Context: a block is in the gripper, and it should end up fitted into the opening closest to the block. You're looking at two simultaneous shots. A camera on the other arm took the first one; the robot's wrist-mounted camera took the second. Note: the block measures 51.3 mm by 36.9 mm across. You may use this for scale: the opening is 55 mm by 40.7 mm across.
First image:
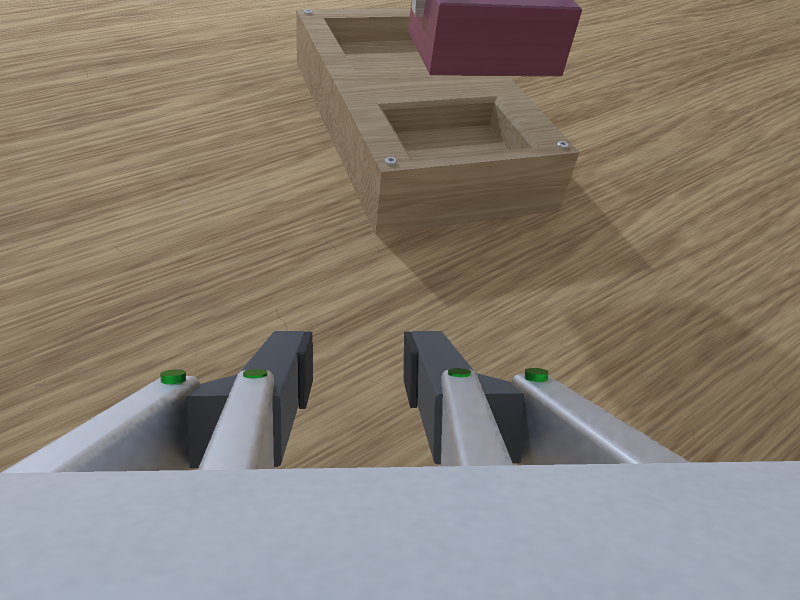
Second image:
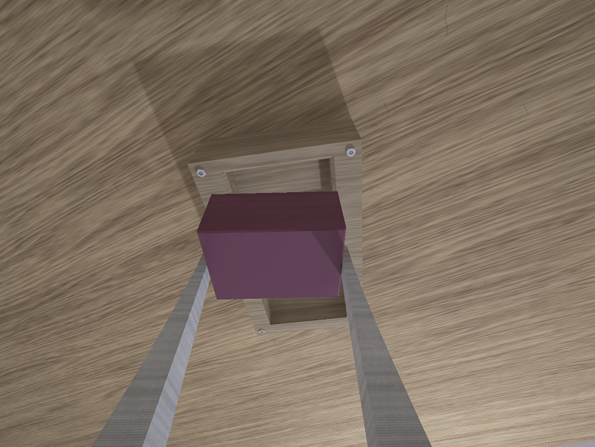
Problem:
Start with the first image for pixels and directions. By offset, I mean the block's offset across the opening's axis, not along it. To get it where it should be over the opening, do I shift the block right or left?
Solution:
left

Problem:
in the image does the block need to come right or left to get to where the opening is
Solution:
left

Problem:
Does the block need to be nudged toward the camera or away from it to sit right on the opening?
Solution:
Away from it

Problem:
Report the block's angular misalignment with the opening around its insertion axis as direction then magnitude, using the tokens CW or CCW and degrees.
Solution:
CW 7

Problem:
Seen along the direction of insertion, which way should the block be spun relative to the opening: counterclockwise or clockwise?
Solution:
It should be spun counterclockwise.
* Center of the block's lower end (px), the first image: [482, 54]
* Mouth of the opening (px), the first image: [457, 125]
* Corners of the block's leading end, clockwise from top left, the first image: [409, 33], [527, 36], [560, 76], [430, 75]
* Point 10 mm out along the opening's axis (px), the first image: [461, 103]
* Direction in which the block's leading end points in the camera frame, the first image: [-0.10, 0.70, 0.71]
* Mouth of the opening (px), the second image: [283, 199]
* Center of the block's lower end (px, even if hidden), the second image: [277, 227]
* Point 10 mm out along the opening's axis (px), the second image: [283, 210]
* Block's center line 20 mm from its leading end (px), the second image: [275, 259]
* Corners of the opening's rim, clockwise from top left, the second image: [225, 174], [330, 159], [335, 222], [244, 233]
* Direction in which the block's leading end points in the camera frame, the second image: [-0.02, -0.61, 0.79]
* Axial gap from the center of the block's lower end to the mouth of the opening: 34.8 mm
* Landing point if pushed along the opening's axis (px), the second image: [279, 187]
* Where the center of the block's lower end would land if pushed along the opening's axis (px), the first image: [466, 135]

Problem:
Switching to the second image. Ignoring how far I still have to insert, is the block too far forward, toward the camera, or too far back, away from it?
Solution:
It's too far forward.

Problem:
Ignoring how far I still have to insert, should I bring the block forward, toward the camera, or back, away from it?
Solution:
I should bring it back.
